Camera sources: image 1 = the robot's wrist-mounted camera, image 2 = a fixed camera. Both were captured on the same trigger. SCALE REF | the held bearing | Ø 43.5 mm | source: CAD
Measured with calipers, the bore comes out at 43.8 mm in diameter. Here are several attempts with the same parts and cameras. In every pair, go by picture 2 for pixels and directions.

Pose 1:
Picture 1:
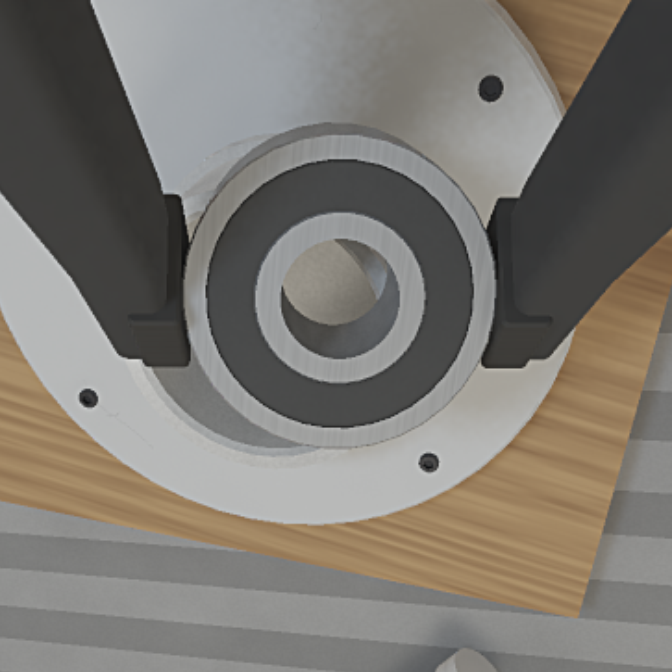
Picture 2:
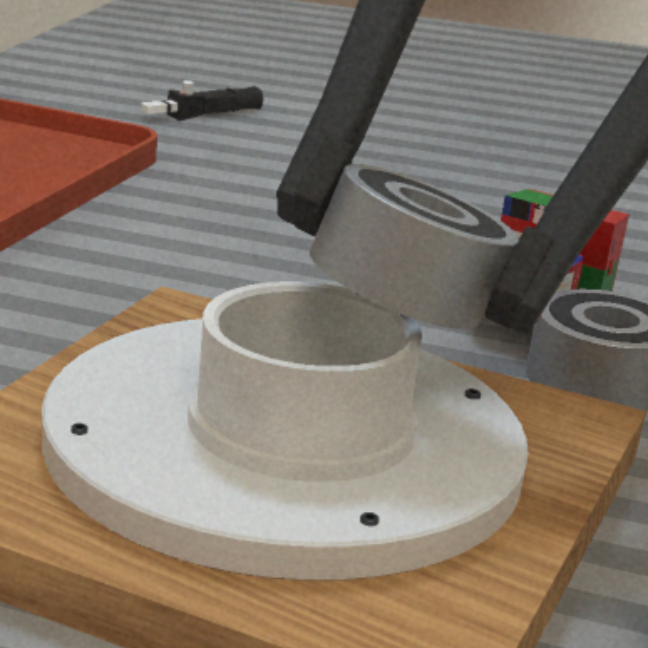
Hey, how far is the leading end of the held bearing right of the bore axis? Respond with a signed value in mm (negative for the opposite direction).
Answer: 18.0

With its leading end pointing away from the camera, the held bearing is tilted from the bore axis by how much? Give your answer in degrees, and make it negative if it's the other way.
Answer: -6

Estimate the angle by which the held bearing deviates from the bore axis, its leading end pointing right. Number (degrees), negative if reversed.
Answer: -16
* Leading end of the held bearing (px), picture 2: (394, 285)
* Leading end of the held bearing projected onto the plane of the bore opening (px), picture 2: (390, 313)
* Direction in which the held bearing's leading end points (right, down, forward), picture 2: [-0.35, 0.85, 0.40]
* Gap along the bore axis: 7.1 mm

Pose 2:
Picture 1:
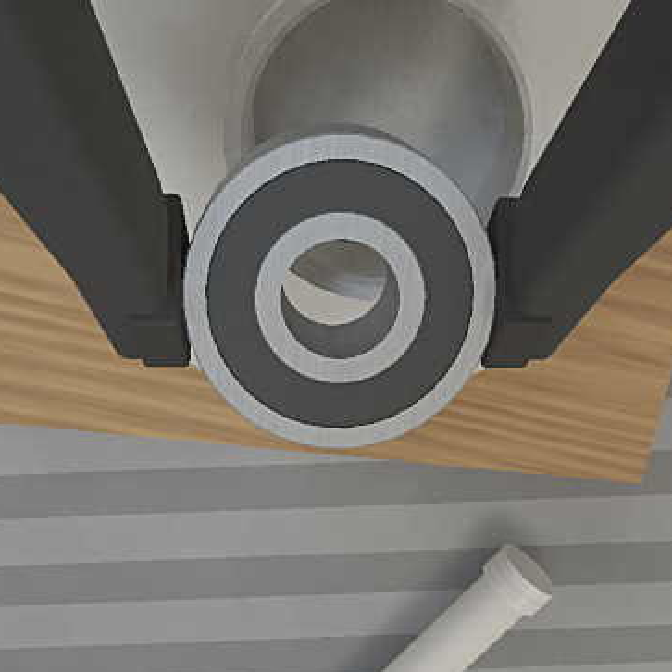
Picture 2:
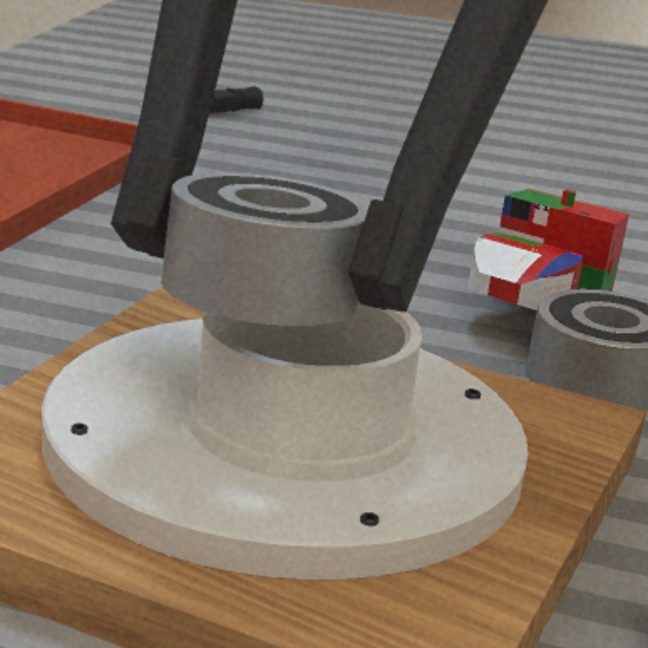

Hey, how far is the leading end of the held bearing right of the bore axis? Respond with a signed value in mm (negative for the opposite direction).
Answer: -12.7

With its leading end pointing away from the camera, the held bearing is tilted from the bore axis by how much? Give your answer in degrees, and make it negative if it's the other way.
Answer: -5

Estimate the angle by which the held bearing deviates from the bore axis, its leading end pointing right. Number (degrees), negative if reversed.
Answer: -3
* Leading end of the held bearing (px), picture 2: (258, 292)
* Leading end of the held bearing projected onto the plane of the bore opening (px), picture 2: (254, 342)
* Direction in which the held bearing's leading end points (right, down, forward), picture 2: [-0.12, 0.91, 0.41]
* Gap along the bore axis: 12.2 mm

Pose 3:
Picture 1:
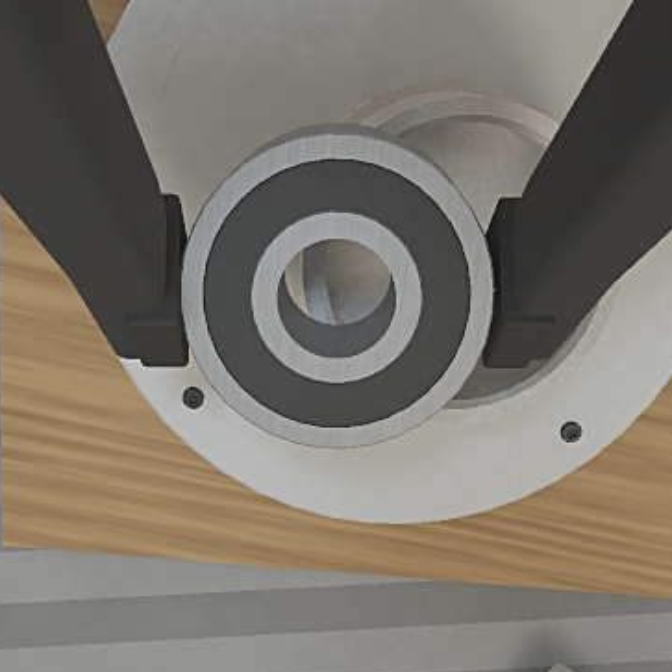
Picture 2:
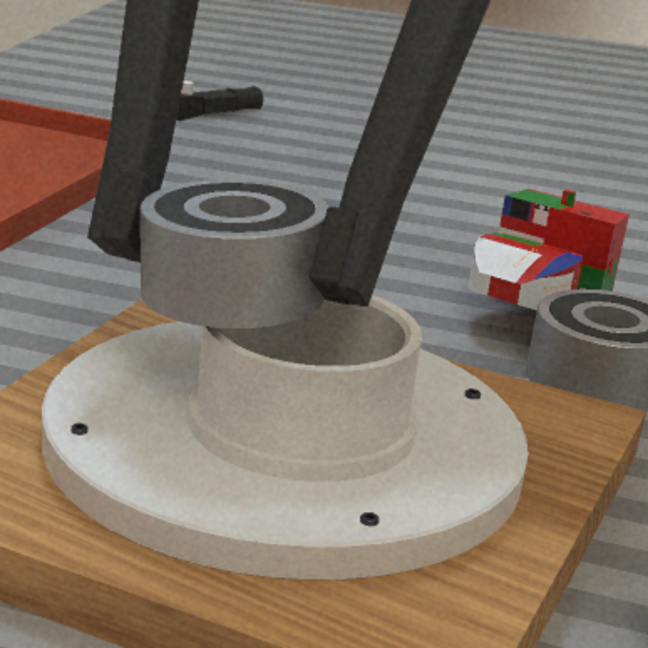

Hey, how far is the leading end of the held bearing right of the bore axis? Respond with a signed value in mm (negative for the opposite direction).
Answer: -19.1

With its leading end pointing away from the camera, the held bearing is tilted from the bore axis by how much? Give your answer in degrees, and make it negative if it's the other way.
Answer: -1

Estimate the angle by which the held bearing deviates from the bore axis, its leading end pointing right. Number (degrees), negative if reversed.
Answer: 3
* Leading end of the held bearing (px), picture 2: (233, 293)
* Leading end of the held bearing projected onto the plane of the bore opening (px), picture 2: (231, 305)
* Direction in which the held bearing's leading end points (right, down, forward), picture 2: [0.00, 0.89, 0.46]
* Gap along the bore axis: 3.3 mm
